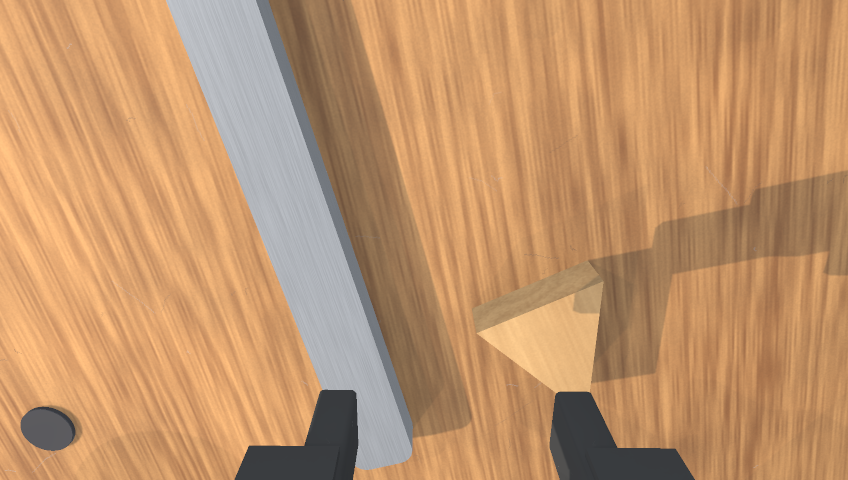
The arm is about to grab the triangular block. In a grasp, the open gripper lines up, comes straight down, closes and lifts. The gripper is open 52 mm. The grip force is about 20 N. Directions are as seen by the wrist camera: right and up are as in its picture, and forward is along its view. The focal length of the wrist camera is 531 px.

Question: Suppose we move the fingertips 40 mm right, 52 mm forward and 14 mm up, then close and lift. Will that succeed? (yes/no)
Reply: no
